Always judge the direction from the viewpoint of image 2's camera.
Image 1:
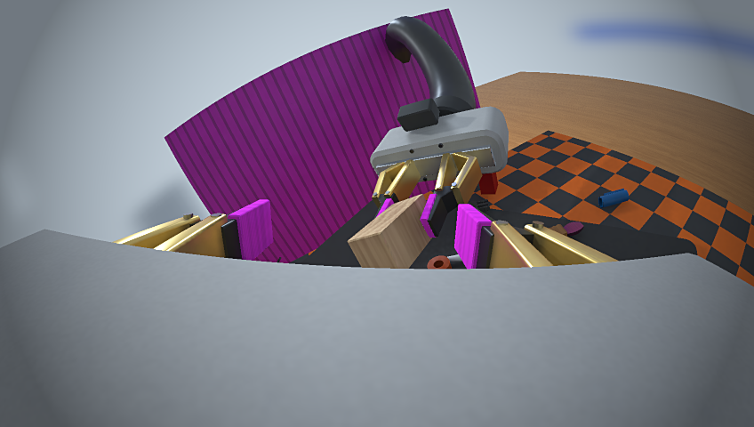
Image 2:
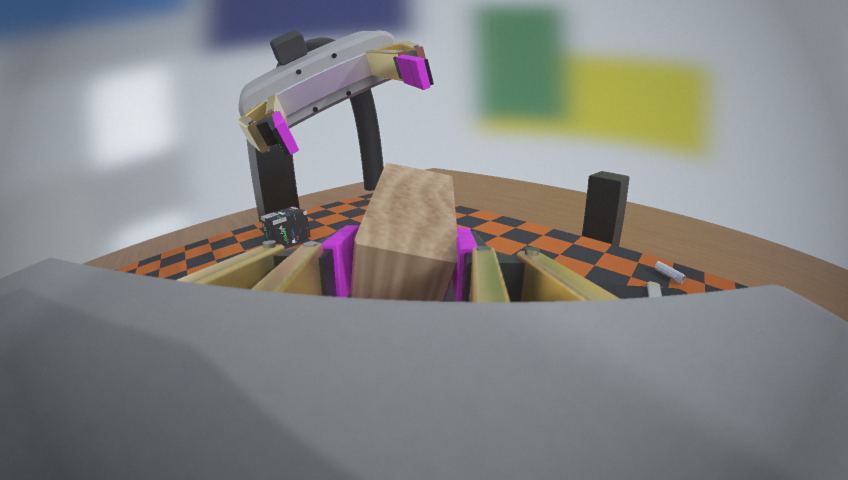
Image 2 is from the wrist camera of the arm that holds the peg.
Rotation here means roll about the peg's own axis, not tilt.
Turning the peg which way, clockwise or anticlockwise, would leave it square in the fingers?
anticlockwise
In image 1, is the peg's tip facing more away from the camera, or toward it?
toward
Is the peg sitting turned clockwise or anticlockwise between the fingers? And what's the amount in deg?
clockwise, 12 deg
